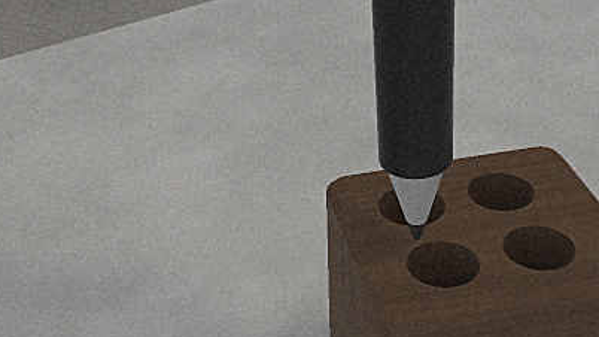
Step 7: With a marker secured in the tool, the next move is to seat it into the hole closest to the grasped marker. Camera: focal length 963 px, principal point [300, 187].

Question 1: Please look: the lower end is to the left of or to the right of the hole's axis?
Left
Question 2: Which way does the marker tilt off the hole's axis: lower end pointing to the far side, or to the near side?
Far side
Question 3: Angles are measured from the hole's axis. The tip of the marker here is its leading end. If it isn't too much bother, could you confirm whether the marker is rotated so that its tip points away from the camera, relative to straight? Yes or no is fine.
Yes
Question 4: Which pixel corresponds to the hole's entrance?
[442, 263]
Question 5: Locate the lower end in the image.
[416, 237]
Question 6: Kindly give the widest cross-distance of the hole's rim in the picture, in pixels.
74
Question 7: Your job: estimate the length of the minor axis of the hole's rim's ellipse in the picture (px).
46
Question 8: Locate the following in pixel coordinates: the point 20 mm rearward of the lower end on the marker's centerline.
[415, 150]
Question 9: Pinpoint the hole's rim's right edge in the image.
[479, 265]
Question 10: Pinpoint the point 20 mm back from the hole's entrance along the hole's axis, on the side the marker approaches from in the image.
[448, 177]
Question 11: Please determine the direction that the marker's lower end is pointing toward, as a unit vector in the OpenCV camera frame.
[0.08, 0.80, 0.59]
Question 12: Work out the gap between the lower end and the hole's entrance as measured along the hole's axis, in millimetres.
6.2
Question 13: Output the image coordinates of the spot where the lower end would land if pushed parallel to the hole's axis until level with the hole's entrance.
[415, 263]
